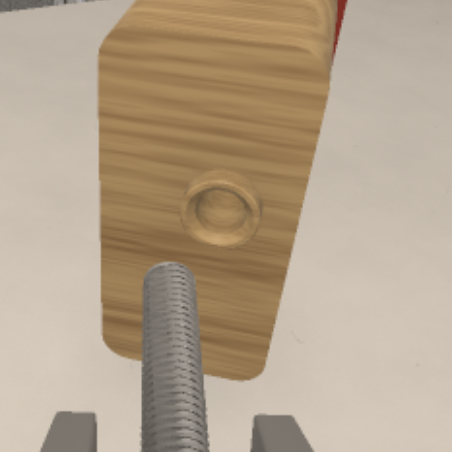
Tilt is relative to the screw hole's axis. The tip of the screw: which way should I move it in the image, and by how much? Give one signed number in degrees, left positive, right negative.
-13°
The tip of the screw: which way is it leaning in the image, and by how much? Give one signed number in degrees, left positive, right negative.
13°
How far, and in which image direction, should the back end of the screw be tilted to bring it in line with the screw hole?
13° to the left
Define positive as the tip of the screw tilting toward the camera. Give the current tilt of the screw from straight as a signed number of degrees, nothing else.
-3
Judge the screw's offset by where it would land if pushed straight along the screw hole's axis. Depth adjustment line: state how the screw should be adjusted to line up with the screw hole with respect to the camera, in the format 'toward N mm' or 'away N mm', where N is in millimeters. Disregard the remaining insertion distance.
toward 4.8 mm
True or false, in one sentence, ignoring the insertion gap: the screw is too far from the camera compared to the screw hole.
True, it is too far from the camera.
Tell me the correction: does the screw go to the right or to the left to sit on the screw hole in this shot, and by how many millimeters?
To the right, 6.6 millimeters
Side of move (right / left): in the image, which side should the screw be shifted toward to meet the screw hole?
Right
